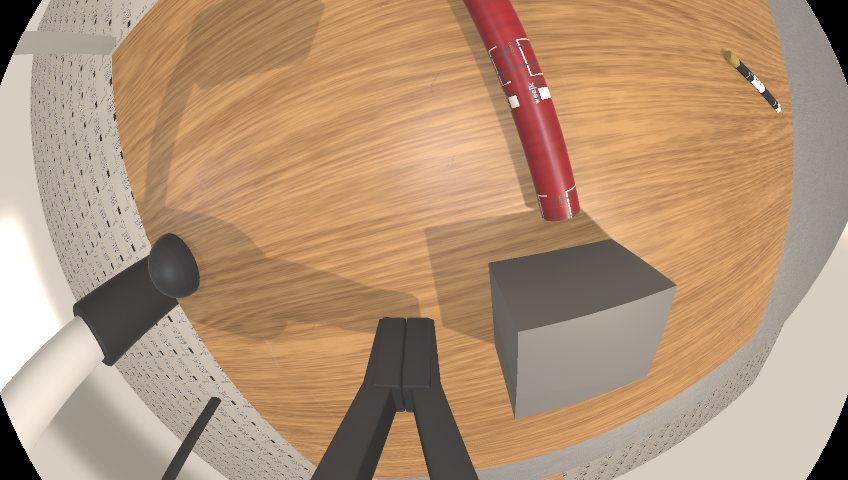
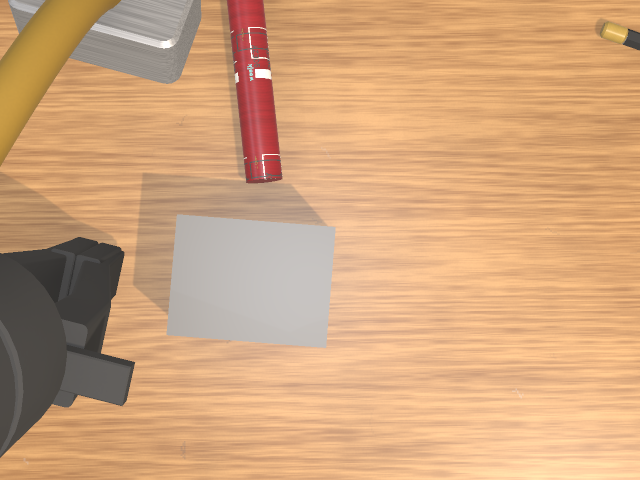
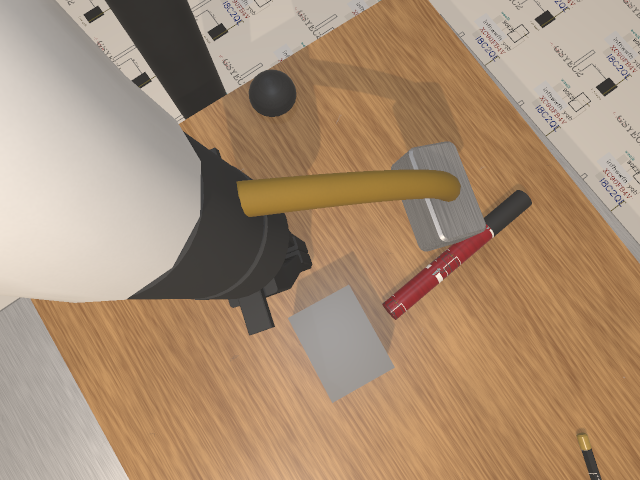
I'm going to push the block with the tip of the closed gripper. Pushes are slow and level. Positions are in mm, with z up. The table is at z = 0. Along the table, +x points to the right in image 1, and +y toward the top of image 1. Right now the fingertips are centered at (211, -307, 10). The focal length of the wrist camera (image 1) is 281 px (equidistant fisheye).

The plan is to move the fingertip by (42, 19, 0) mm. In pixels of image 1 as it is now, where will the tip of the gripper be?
(507, 297)

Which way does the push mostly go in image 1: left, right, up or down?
right

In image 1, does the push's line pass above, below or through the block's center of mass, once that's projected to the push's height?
Above it

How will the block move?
It slides, and turns clockwise by about 5° (seen from above).

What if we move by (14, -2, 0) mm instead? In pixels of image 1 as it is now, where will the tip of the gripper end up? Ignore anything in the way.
(438, 337)
